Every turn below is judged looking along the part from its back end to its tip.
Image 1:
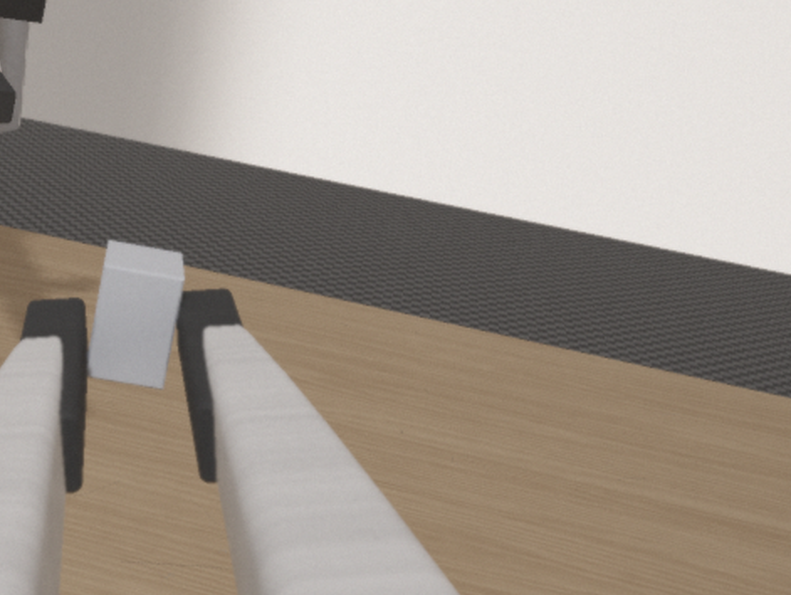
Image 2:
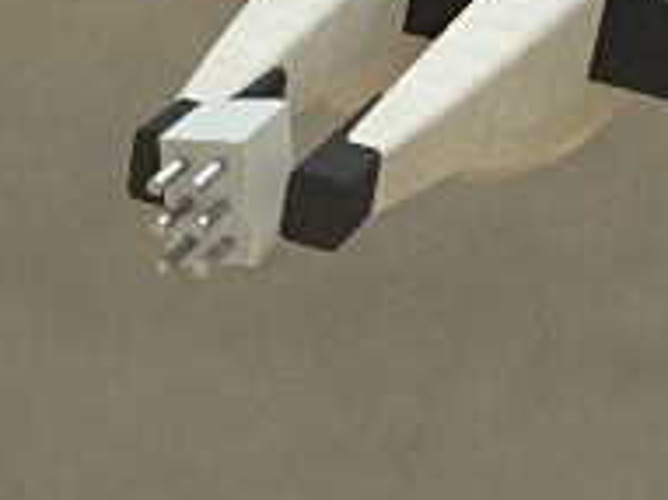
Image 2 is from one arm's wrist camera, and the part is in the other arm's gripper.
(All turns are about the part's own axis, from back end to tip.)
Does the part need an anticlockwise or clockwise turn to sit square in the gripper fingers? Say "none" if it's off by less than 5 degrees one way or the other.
anticlockwise

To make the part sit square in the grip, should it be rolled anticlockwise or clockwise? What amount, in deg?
13 degrees anticlockwise
